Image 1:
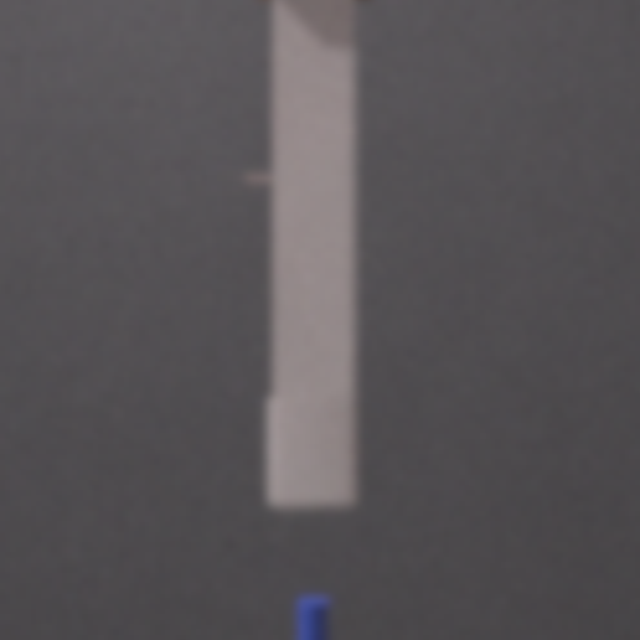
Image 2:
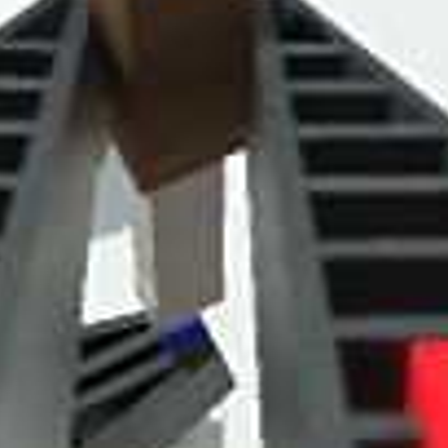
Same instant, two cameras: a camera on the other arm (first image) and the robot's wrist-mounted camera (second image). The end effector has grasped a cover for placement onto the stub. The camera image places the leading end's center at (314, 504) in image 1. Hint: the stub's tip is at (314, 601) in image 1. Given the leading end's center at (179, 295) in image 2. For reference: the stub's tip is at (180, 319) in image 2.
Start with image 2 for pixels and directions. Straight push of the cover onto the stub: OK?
Yes. It's lined up and straight, so guide it straight on.
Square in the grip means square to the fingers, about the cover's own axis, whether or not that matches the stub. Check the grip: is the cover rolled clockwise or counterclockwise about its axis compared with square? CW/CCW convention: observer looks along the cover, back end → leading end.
Counterclockwise
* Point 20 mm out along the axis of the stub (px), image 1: (314, 354)
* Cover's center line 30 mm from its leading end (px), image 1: (314, 133)
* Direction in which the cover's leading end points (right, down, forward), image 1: [0.00, 1.00, 0.03]
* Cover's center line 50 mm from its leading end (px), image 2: (173, 99)
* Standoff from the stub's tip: 7.9 mm
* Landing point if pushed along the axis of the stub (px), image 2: (180, 319)
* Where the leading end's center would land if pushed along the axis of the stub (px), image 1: (314, 601)
